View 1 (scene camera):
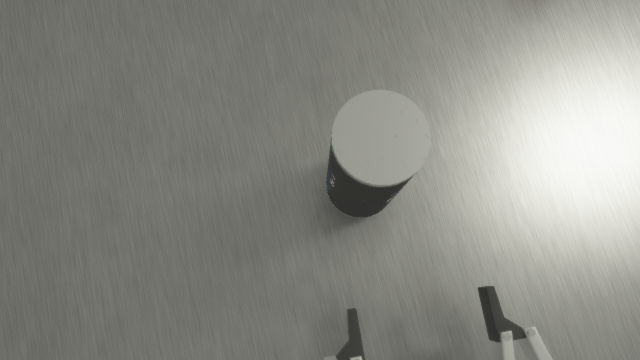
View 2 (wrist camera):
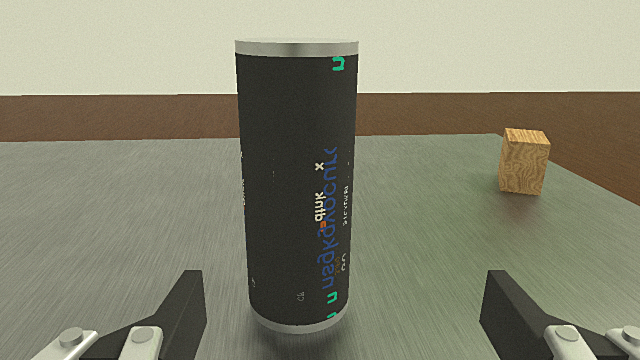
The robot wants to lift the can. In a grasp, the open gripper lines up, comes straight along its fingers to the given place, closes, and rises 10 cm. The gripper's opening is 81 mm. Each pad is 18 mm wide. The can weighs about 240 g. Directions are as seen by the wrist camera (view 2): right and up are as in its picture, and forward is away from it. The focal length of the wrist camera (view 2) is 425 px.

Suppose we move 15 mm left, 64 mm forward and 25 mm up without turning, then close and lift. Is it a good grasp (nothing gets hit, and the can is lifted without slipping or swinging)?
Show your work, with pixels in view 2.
Open fingertips: [210, 200] and [394, 200]
Their height above the table: 68 mm
Way in: clear.
The fingers overlap it by 7 mm from their tips.
They meet a corner or a slope.
That's too steep for friction to hold.
Answer: No.
